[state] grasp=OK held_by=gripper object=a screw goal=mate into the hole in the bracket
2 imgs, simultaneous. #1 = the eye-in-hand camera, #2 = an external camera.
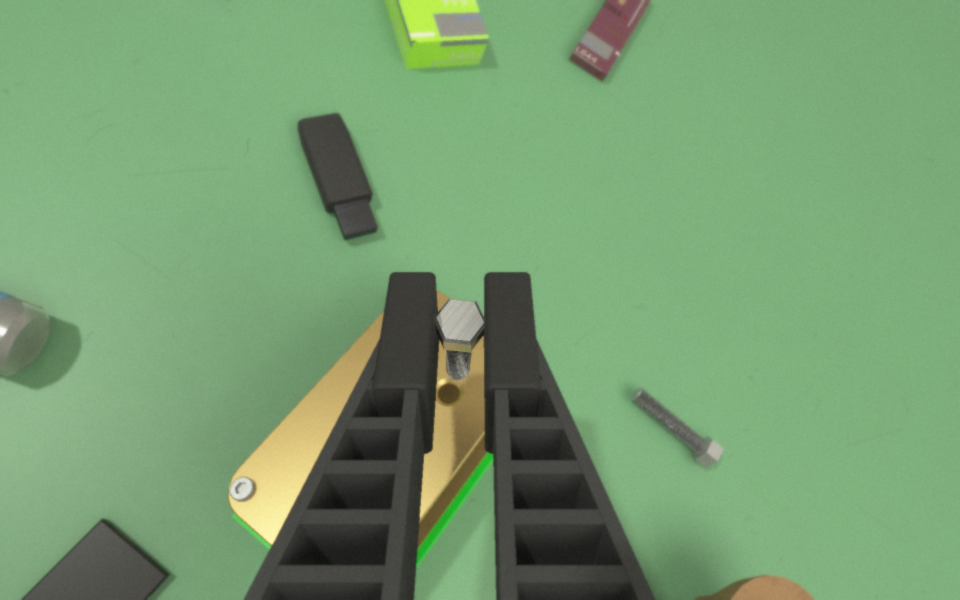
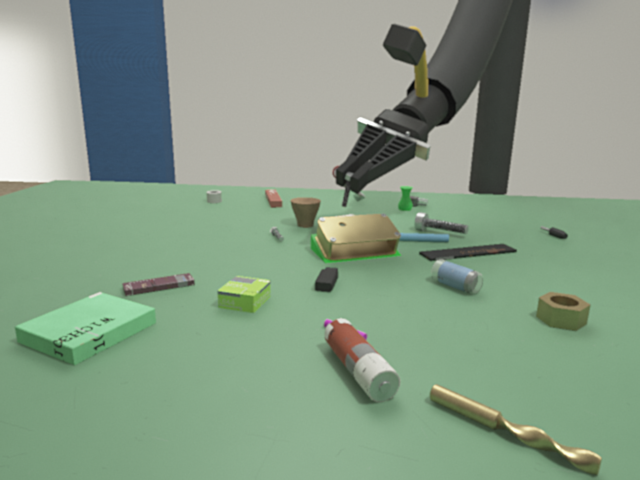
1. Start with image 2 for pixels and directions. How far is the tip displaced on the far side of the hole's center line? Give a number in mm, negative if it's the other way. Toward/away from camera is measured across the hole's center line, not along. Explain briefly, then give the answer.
Image 2: tip at (343, 206), hole at (342, 224)
Image 1: tip at (457, 369), hole at (448, 391)
Let g be the gap along the axis, d the offset away from image 2's camera, and s the offset to the right in image 2
s ≈ -1.7 mm
In image 2 it looks 18.8 mm out along the axis: 0.84 g + 0.55 d = 18.8
In image 1 it looks 5.3 mm out along the axis: 0.39 g - 0.85 d - 0.35 s = 5.3
Solving: g = 20.0 mm, d = 3.6 mm
Final answer: 3.6
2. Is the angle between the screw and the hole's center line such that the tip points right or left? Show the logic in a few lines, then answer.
Tip at (343, 206)
30 mm back along its center line: (349, 179)
If it were straight, that would be at (348, 181)
The difference has a component of 1.2 px right
At about 0.98 px/mm, that's 1.2 / 0.98 = 1.2 mm
Its tail end leans asin(1.2 / 30) = 2° that way, so its tip points left
Final answer: Left
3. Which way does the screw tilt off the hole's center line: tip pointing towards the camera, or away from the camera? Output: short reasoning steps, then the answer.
If it were straight, the screw would be seen about 59° from end-on
It's seen about 68° from end-on
Its tail end leans 68 - 59 = 9° away from the camera, so its tip points towards the camera
Final answer: Towards
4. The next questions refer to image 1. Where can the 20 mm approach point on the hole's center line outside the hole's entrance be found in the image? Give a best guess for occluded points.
(445, 361)
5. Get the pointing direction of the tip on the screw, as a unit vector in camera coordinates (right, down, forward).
[-0.04, 0.38, 0.92]
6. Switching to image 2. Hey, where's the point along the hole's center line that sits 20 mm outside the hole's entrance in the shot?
(345, 208)
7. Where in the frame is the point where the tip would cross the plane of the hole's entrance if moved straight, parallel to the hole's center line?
(341, 222)
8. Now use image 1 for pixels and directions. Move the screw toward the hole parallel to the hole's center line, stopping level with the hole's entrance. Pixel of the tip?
(459, 399)
